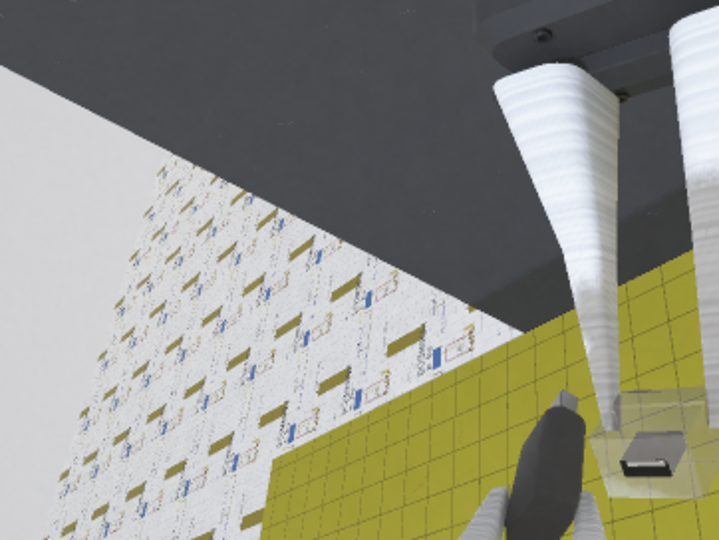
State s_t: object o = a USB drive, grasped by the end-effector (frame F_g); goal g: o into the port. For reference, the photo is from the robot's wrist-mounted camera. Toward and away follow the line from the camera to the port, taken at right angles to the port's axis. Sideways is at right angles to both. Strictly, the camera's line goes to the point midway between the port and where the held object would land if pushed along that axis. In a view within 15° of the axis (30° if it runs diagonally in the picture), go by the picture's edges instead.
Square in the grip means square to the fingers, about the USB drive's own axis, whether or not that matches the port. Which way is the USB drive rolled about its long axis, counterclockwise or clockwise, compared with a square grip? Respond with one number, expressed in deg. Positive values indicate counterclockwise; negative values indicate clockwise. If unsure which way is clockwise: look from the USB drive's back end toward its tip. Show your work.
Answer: Across its tip, its midline runs from (548, 407) to (565, 417)
Square in the fingers, that would run from (547, 412) to (566, 413)
So it's rolled about 30° clockwise
Final answer: -30

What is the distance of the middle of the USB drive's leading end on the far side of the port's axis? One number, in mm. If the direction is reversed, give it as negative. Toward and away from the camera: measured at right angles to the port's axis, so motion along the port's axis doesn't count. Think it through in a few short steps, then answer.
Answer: Tip at (557, 412), port at (645, 468)
Gap along the axis ≈ 4.0 mm
Pushed straight in, it lands at (564, 403)
Its miss has a component of 8.0 px to the near side
Scale that way ≈ 3.18 px/mm
Offset = 8.0 / 3.18 = 2.5 mm
Final answer: -2.5

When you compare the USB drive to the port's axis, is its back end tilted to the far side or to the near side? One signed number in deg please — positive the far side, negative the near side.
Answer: -17

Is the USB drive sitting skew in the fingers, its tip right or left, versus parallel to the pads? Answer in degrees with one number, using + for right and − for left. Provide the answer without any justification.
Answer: 0

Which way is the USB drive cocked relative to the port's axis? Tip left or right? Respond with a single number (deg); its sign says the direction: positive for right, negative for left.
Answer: -15

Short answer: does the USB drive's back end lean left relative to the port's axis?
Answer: no

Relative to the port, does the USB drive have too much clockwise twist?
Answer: No.

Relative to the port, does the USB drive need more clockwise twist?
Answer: Yes.

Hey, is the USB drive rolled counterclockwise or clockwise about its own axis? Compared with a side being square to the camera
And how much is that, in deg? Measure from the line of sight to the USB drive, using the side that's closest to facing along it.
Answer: clockwise, 23°

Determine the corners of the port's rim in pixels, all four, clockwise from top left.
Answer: (619, 460), (667, 459), (672, 477), (624, 477)

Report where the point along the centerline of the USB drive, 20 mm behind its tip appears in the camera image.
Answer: (550, 457)

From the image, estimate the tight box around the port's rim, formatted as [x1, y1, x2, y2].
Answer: [619, 459, 672, 477]

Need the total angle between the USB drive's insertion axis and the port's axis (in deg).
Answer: 23°
